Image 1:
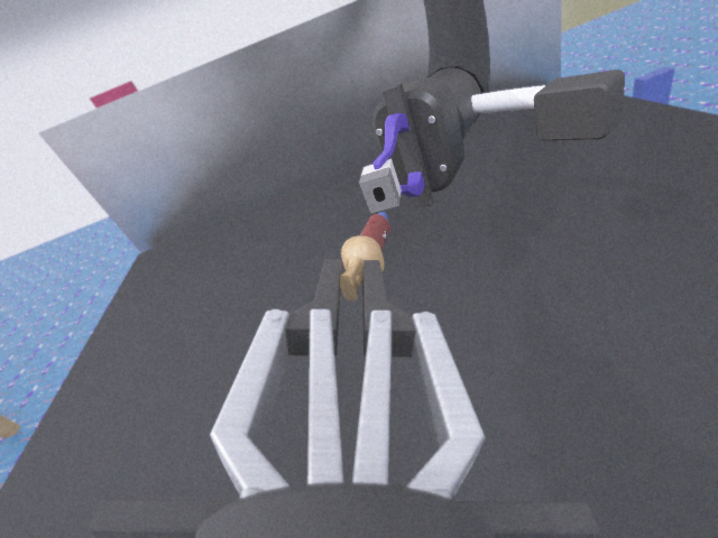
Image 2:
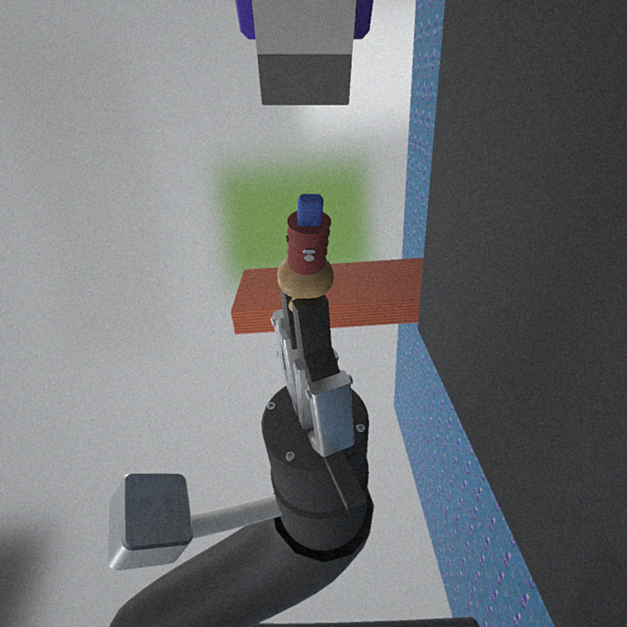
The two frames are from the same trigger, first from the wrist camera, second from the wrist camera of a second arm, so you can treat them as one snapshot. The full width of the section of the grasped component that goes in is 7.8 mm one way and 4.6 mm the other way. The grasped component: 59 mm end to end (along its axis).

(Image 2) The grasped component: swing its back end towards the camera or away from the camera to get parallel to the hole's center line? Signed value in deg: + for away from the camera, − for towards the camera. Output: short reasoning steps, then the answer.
Tip at (311, 197)
50 mm back along its center line: (304, 292)
If it were straight, that would be at (311, 306)
The difference has a component of 13.1 px away from the camera
At about 1.82 px/mm, that's 13.1 / 1.82 = 7.2 mm
Its back end leans asin(7.2 / 50) = 8° that way, so its tip points towards the camera
Answer: -8
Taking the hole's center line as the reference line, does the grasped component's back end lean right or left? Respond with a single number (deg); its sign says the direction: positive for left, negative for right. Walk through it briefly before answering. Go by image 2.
Tip at (311, 197)
50 mm back along its center line: (304, 292)
If it were straight, that would be at (311, 306)
The difference has a component of 7.0 px left
At about 2.47 px/mm, that's 7.0 / 2.47 = 2.8 mm
Its back end leans asin(2.8 / 50) = 3° that way, so its tip points right
Answer: +3
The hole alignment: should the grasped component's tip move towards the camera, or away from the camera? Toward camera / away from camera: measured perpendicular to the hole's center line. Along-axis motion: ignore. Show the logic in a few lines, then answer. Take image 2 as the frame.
Image 2: tip at (311, 197), hole at (305, 91)
Image 1: tip at (383, 218), hole at (379, 194)
Let g be the gap along the axis, d the offset away from image 2's camera, and s the offset to the right in image 2
s ≈ 1.1 mm
In image 2 it looks 28.2 mm out along the axis: 0.94 g - 0.34 d = 28.2
In image 1 it looks 5.0 mm across the axis (right is positive): -0.87 d + 0.49 s = 5.0
Solving: g = 28.1 mm, d = -5.1 mm
Answer: Away
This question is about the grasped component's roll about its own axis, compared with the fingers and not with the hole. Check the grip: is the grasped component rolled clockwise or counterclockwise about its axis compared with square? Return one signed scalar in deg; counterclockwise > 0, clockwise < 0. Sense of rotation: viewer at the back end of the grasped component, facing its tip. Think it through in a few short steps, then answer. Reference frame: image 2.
Across its tip, its midline runs from (300, 198) to (321, 197)
Square in the fingers, that would run from (300, 200) to (321, 195)
So it's rolled about 17° counterclockwise
Answer: +17
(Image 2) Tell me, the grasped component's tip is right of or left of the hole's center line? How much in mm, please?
1.1 mm right
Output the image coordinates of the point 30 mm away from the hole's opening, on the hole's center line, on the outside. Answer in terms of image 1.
(373, 220)
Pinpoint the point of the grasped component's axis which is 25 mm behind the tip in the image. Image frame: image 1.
(371, 243)
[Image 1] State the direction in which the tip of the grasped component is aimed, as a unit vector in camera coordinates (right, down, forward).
[0.29, -0.58, 0.76]
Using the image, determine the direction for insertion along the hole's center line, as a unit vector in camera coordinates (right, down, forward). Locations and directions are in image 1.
[0.14, -0.60, 0.79]
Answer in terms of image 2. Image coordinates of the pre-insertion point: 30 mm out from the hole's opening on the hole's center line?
(307, 193)
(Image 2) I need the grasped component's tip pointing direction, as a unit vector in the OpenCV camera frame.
[0.06, -0.53, -0.84]
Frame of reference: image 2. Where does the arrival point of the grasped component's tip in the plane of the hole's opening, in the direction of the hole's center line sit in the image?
(310, 99)
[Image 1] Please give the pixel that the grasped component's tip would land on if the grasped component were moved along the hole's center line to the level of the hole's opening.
(388, 194)
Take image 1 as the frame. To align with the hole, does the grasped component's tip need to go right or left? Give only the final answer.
Left
